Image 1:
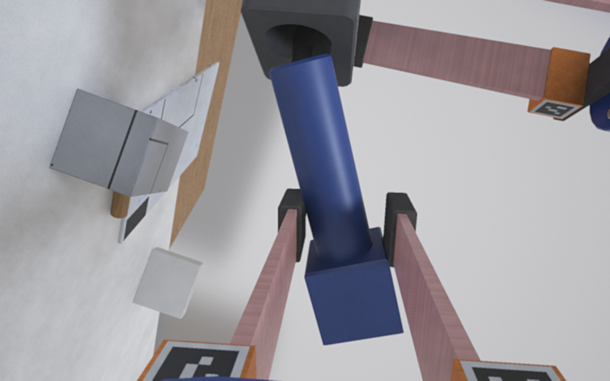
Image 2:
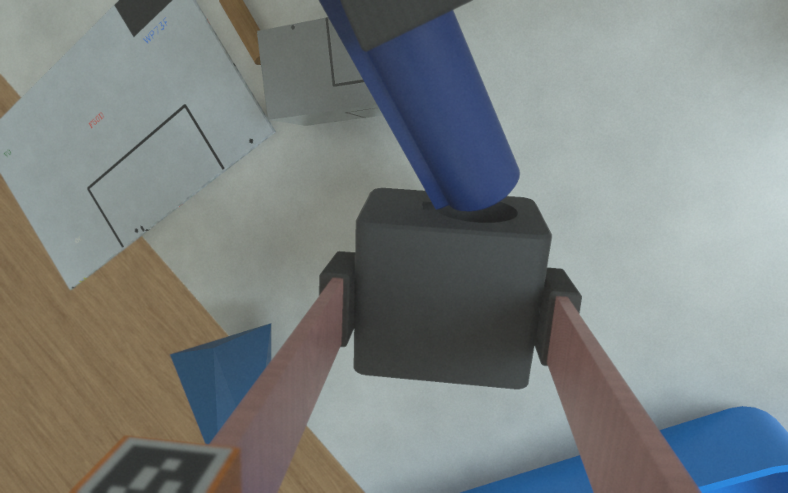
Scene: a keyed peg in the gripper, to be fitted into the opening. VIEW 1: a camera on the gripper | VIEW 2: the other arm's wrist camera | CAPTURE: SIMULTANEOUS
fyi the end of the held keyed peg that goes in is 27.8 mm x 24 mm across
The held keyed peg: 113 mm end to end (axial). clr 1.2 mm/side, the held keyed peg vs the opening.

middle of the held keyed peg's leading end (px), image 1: [299, 60]
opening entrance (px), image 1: [298, 44]
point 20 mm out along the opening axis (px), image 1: [291, 93]
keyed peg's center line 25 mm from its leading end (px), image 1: [315, 126]
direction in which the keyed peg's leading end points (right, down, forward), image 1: [-0.24, -0.93, -0.28]
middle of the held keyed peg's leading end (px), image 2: [483, 187]
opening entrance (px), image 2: [475, 209]
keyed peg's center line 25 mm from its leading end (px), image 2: [451, 120]
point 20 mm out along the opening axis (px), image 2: [482, 146]
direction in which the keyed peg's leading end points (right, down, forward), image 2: [0.45, 0.69, 0.57]
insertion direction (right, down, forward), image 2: [-0.04, 0.93, 0.37]
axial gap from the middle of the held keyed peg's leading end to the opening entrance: 0.76 cm
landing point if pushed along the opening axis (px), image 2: [480, 210]
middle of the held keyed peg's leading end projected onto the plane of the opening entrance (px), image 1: [301, 42]

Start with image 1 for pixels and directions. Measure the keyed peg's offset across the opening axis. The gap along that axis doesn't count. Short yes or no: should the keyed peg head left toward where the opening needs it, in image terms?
Yes

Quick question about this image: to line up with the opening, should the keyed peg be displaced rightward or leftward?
It should be displaced leftward.

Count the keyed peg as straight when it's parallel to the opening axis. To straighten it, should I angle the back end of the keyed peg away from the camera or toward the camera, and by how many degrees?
Toward the camera, 26 degrees

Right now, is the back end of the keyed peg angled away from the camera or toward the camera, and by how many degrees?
Away from the camera, 26 degrees

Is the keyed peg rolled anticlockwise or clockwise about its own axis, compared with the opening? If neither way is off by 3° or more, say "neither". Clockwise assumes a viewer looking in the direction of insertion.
neither

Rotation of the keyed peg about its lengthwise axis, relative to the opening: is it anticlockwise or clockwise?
anticlockwise

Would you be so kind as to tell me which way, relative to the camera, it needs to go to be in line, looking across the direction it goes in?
Away from the camera

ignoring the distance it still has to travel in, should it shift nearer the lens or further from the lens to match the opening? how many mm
further from the lens, 1.8 mm

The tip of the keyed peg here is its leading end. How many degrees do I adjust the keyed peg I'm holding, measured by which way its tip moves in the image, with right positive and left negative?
23°

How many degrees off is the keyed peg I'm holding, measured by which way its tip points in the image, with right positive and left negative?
-23°

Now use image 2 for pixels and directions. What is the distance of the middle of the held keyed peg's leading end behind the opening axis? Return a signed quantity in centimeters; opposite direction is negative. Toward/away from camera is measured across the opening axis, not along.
-0.14

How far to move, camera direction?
1.4 mm away from the camera.

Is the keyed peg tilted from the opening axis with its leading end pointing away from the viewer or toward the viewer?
away

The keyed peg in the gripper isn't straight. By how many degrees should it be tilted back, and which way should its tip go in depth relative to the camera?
23°, tip toward the camera

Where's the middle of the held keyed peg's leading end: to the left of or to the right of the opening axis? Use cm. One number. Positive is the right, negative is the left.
+0.17

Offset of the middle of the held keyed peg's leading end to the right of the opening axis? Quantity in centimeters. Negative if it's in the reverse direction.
+0.17
